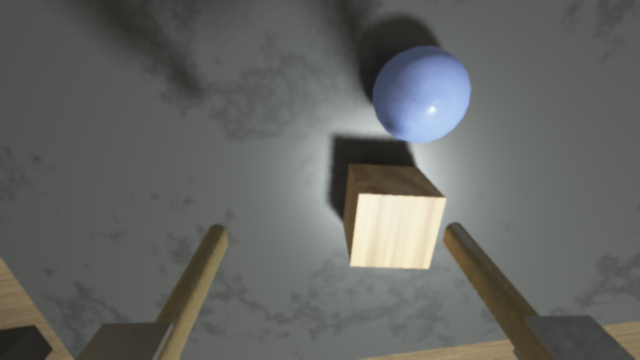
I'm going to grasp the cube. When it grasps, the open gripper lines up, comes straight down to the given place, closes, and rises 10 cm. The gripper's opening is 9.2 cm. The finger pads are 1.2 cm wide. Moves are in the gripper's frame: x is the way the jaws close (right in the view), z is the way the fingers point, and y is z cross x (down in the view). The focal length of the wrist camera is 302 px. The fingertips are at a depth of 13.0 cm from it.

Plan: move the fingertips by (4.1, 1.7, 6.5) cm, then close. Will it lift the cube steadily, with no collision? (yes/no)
yes

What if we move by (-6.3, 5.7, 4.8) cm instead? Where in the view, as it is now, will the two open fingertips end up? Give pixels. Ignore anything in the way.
(157, 269) and (301, 268)

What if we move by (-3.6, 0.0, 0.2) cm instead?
(144, 233) and (359, 231)

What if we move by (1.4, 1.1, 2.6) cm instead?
(271, 224) and (445, 222)

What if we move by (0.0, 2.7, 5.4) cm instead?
(255, 222) and (401, 221)

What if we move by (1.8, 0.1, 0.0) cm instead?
(272, 235) and (484, 233)

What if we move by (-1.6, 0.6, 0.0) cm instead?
(193, 247) and (404, 245)
